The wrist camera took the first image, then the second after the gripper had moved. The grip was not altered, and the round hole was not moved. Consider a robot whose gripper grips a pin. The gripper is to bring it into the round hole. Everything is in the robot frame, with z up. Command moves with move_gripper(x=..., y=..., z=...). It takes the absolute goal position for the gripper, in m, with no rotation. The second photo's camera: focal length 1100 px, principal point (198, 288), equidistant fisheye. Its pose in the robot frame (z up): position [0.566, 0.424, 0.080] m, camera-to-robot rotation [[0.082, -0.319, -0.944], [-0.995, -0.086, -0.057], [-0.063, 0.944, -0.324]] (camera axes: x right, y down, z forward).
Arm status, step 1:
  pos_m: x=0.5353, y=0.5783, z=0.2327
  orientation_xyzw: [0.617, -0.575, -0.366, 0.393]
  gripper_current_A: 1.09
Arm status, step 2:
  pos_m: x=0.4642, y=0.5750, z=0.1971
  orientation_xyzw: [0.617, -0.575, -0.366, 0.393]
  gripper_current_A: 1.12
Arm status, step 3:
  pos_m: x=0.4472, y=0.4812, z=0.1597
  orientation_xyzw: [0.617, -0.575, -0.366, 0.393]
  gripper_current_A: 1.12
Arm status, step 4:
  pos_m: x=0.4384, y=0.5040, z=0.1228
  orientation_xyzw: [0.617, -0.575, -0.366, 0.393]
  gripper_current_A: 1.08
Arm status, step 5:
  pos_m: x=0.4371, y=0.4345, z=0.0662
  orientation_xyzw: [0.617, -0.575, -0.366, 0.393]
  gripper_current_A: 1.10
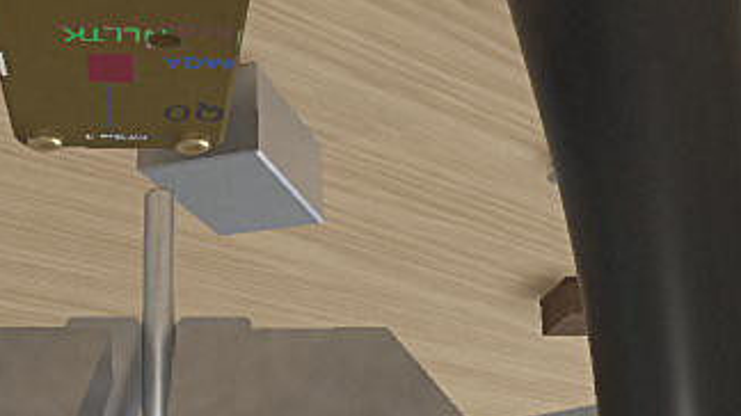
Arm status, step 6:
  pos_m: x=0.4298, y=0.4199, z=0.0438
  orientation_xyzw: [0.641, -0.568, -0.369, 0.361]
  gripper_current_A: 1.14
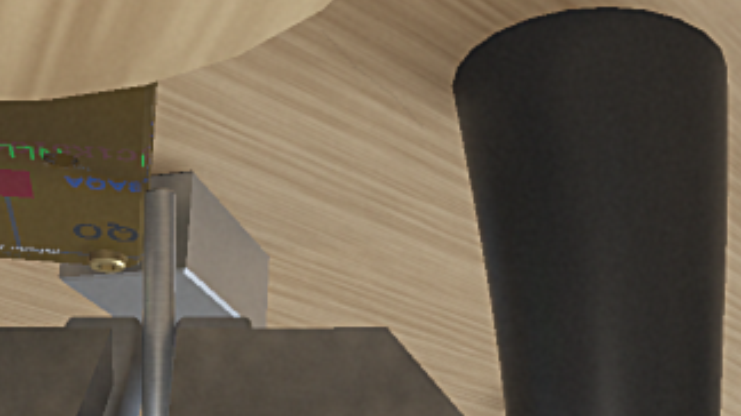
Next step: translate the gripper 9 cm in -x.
move_gripper(x=0.3398, y=0.4199, z=0.0438)
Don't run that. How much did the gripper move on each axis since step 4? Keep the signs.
x=-0.0086, y=-0.0841, z=-0.0790
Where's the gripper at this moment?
x=0.4298, y=0.4199, z=0.0438
